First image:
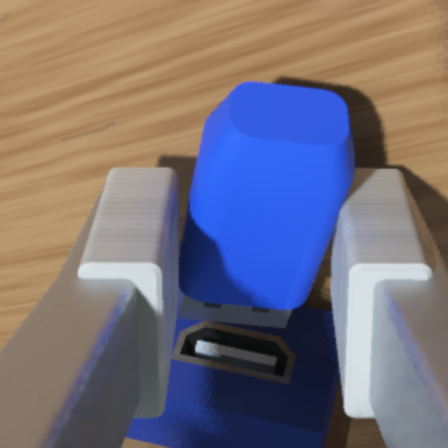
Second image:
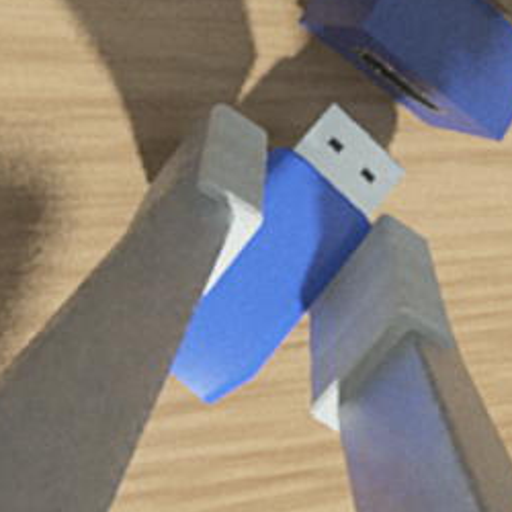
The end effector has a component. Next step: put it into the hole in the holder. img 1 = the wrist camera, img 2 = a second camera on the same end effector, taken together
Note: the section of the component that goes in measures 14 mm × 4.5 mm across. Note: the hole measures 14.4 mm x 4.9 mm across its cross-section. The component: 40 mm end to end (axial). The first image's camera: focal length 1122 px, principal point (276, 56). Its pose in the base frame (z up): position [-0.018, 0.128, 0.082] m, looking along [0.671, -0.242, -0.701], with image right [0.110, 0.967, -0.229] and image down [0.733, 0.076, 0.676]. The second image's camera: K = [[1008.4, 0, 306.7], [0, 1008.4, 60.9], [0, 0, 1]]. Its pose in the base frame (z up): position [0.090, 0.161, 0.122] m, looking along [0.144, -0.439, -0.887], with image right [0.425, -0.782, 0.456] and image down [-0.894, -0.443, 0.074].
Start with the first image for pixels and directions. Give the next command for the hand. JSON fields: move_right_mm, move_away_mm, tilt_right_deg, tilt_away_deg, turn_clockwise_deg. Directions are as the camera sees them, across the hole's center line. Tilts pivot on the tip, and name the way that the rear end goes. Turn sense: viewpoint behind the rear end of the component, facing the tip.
{"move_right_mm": 0.4, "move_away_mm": -0.7, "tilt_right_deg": -9, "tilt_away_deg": 3, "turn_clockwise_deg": 14}
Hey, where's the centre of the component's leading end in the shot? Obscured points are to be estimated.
(232, 308)
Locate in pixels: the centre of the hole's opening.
(235, 349)
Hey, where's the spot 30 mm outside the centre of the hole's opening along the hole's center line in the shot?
(234, 213)
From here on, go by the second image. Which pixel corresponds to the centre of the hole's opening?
(397, 81)
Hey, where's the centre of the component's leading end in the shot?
(365, 137)
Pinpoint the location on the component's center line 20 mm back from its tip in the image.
(272, 248)
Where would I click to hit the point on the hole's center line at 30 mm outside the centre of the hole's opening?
(284, 267)
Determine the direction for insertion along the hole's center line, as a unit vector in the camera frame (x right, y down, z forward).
[0.52, -0.83, 0.20]
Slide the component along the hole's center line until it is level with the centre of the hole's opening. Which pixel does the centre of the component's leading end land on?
(398, 83)
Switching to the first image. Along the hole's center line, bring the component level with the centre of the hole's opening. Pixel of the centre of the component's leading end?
(232, 345)
